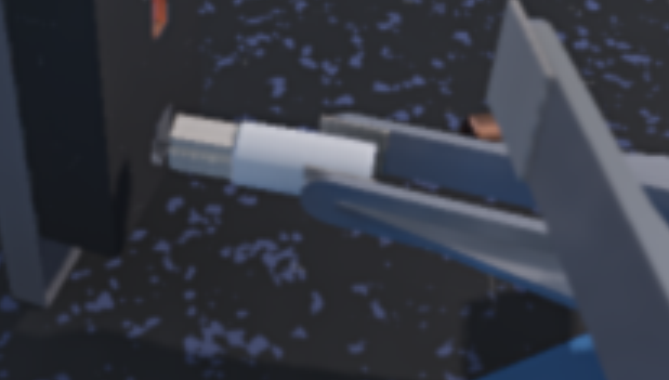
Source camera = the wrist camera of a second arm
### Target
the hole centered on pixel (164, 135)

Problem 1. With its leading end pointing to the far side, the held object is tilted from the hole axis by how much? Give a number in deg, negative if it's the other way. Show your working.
If it were straight, the held object would be seen about 74° from end-on
It's seen about 79° from end-on
Its rear end leans 79 - 74 = 5° to the far side, so its leading end points to the near side
Answer: -5

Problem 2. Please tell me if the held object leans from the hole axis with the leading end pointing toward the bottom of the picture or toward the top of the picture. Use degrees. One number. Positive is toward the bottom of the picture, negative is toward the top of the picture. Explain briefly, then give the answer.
Leading end at x=174, y=142
30 mm back along its center line: x=301, y=163
If it were straight, that would be at x=298, y=173
The difference has a component of 10.8 px toward the top of the picture
At about 4.42 px/mm, that's 10.8 / 4.42 = 2.4 mm
Its rear end leans asin(2.4 / 30) = 5° that way, so its leading end points toward the bottom of the picture
Answer: +5

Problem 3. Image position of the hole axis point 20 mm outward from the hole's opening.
x=237, y=154

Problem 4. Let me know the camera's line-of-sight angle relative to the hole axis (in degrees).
73

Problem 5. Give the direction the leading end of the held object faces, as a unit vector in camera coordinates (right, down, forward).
[-0.97, -0.14, 0.21]

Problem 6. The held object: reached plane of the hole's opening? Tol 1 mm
No

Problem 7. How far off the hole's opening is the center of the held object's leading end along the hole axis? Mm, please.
10.4 mm

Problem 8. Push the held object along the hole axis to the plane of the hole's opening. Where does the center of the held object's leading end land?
x=133, y=131
